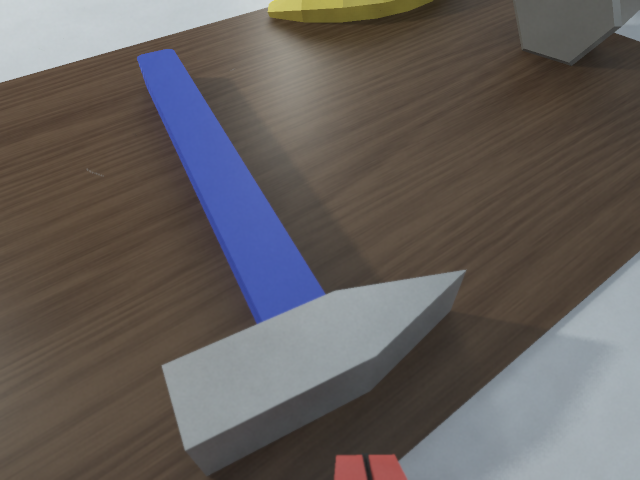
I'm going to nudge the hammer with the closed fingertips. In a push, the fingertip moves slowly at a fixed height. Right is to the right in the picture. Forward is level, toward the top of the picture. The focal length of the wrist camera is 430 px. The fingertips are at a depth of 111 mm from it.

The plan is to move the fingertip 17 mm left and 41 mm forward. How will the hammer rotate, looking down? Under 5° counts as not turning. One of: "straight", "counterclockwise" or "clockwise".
straight

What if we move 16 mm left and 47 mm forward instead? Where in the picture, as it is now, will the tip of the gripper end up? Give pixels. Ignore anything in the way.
[306, 313]

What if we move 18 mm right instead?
[434, 468]
